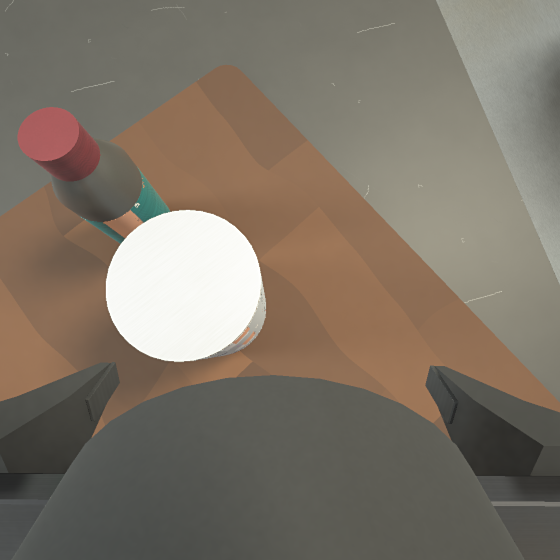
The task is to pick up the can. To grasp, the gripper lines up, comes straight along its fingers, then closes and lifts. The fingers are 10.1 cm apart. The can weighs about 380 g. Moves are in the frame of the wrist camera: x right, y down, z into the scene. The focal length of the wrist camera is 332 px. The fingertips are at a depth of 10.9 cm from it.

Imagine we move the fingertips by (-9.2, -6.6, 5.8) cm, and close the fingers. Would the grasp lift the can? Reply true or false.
false

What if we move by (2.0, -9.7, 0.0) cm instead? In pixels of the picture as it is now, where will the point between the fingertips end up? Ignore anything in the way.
(334, 76)

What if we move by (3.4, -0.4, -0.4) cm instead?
(380, 364)

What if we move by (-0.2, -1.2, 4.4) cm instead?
(270, 320)
